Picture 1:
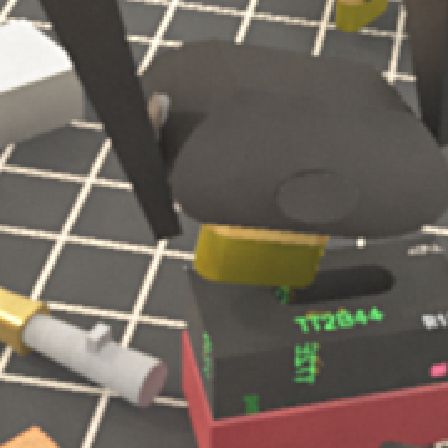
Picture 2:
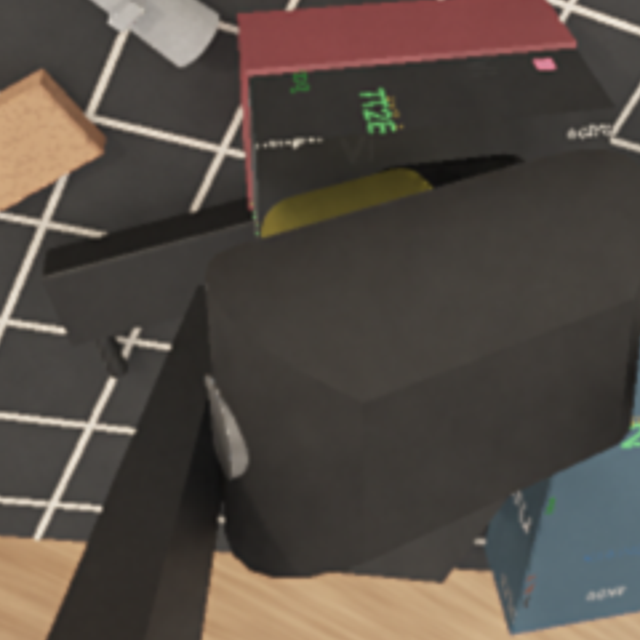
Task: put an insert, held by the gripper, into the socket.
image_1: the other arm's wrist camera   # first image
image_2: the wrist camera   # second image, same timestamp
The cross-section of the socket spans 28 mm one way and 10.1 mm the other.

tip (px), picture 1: (253, 273)
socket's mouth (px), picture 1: (334, 284)
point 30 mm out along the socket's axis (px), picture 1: (346, 175)
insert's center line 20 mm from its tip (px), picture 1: (277, 193)
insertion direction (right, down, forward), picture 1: [-0.09, 0.75, 0.66]
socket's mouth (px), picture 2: (448, 184)
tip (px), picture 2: (343, 208)
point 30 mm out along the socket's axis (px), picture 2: (501, 327)
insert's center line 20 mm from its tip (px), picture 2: (399, 285)
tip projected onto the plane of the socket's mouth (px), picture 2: (338, 188)
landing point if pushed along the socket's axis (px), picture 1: (252, 289)
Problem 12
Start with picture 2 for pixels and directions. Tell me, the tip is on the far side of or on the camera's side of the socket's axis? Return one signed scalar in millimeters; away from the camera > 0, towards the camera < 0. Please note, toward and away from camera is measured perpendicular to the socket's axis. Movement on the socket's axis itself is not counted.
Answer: -6
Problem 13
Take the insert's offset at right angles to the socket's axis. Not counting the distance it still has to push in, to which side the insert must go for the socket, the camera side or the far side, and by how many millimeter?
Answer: To the far side, 6 mm.
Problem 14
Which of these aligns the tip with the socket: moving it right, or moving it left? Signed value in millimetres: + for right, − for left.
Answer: 17
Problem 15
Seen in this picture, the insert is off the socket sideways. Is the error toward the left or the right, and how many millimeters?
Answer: Toward the left, 17 mm
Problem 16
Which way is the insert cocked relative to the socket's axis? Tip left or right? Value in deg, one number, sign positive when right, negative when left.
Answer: -16
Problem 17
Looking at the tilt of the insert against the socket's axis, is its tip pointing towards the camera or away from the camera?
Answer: away
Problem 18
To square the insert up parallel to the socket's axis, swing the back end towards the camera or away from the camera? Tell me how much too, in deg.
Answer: 3° away
